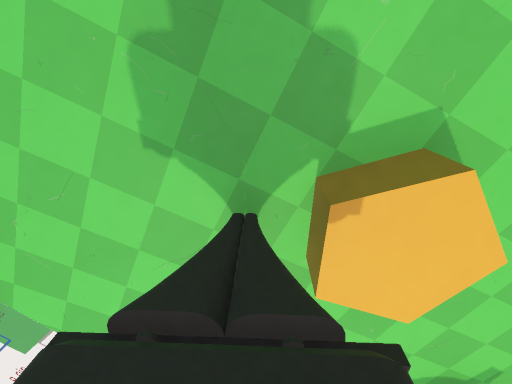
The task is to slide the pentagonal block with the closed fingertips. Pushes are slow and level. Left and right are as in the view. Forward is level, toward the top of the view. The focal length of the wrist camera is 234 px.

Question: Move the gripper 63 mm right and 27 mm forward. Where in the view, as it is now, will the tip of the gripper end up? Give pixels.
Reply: (381, 173)

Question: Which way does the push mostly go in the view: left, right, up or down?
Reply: right

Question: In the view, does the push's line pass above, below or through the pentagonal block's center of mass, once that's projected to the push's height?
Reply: Above it

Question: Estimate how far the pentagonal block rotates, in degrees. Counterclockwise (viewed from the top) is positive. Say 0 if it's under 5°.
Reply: -40

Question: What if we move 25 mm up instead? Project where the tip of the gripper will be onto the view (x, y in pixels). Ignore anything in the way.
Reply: (240, 252)
